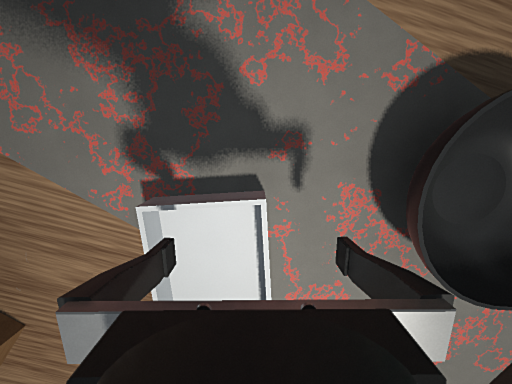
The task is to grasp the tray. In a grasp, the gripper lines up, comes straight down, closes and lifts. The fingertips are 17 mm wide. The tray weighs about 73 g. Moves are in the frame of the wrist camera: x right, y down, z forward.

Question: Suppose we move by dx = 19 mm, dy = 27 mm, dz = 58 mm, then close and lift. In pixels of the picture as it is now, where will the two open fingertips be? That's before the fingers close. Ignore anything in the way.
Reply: (221, 264) and (333, 263)

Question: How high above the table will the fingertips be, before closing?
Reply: 14 mm

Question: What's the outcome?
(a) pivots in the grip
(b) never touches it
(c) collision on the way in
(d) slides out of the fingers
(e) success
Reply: e

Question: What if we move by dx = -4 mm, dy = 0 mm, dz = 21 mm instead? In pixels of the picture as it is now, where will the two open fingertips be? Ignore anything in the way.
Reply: (180, 242) and (319, 242)

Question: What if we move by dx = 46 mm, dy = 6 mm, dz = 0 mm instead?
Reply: (250, 260) and (411, 259)

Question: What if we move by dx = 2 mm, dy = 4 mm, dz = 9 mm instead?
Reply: (184, 253) and (334, 252)

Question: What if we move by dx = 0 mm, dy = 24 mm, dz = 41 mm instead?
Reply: (194, 267) and (317, 267)

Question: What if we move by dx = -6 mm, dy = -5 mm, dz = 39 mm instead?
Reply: (185, 231) and (310, 230)

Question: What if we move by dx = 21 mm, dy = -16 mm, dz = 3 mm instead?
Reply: (212, 223) and (369, 222)

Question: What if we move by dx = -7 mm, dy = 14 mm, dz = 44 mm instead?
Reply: (186, 253) and (307, 252)
